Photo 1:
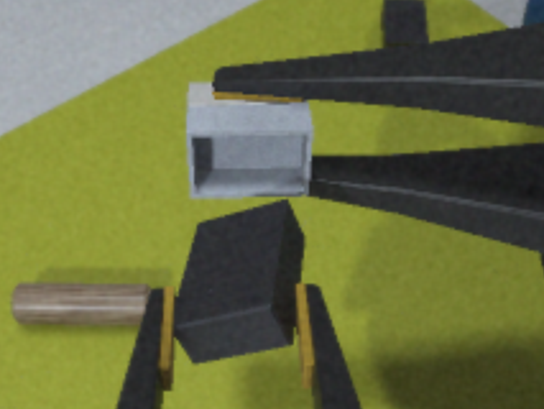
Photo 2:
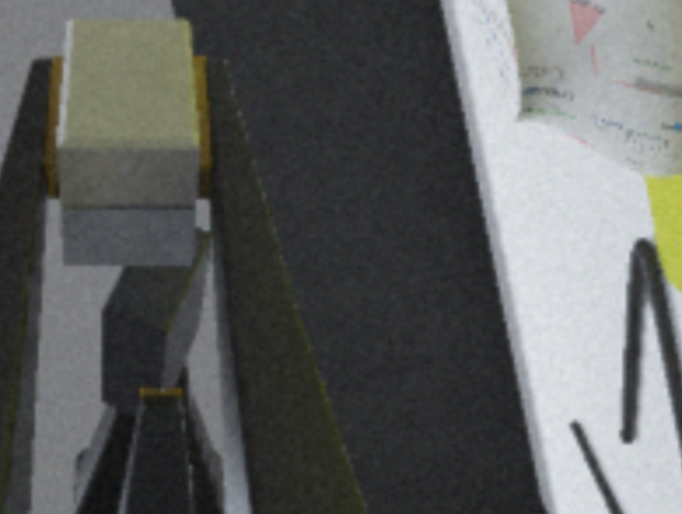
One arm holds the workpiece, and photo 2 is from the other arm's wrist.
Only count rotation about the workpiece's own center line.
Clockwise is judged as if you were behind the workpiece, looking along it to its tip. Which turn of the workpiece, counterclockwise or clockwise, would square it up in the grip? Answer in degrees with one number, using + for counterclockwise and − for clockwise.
-23

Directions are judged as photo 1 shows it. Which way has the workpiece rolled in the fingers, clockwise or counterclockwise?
Counterclockwise

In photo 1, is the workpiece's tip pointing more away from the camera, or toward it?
Away

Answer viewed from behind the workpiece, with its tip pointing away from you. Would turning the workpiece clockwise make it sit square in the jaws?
Yes

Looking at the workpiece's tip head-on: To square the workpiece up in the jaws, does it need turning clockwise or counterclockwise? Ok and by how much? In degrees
23° counterclockwise
